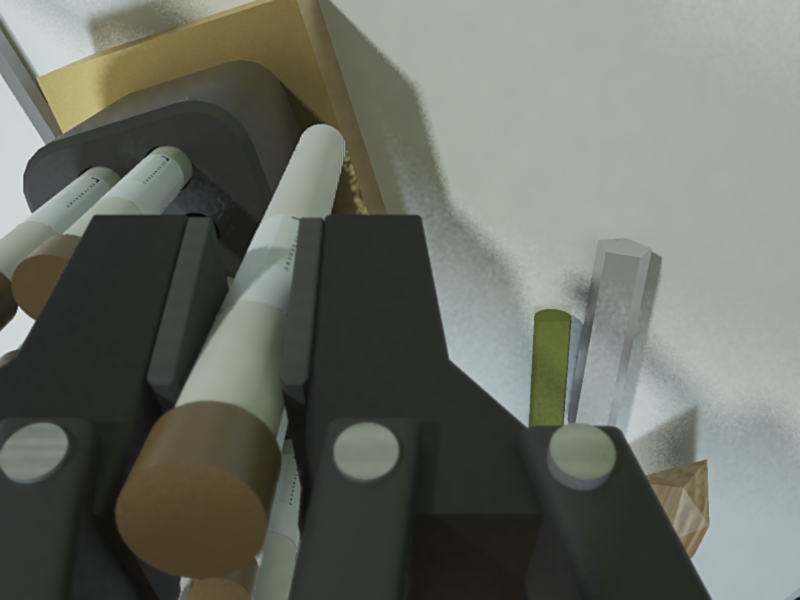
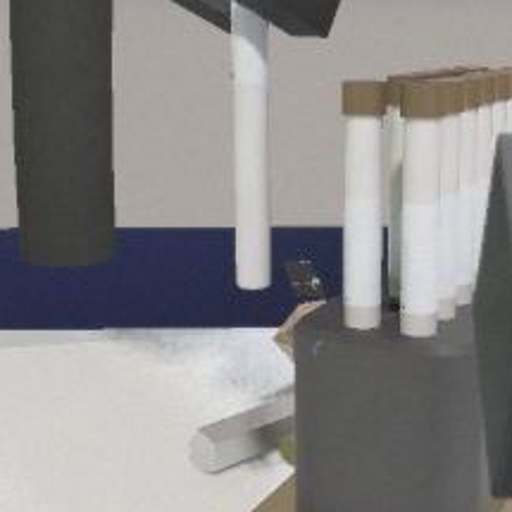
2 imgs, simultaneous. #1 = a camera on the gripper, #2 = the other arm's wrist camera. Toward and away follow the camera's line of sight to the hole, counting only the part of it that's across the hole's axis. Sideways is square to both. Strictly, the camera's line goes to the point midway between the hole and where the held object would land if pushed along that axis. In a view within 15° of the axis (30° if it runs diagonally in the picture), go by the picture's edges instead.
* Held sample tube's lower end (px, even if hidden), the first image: (322, 146)
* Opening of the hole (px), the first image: (196, 235)
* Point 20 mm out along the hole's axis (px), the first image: (169, 276)
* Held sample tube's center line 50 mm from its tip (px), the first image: (286, 249)
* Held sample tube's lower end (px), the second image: (253, 284)
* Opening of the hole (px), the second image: (384, 307)
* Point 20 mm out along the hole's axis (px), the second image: (385, 226)
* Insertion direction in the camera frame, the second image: [0.00, 0.98, 0.21]
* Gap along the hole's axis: 4.9 mm
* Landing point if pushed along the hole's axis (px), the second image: (254, 304)
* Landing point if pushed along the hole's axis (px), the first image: (325, 139)
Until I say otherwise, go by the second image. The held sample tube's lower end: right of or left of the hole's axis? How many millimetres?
Left, 31.8 mm
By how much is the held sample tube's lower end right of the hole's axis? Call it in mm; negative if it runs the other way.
-31.8
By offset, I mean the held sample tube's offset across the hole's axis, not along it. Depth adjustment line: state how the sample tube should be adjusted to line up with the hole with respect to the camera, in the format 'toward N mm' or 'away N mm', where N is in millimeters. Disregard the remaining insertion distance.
toward 3.3 mm
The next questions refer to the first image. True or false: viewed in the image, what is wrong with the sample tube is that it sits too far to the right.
True
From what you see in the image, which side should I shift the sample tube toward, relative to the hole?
The left
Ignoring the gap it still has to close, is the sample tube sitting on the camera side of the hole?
Yes
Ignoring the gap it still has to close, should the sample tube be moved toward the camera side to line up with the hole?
No
